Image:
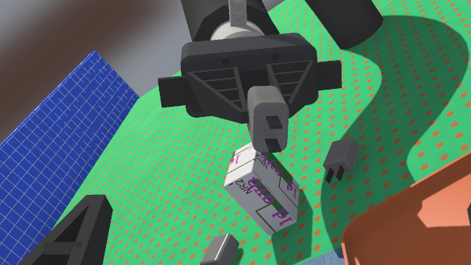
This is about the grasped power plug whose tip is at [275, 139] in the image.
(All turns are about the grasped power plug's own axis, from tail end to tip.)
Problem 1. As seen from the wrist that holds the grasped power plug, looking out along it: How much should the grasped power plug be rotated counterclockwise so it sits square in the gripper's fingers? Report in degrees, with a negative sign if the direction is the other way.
-6
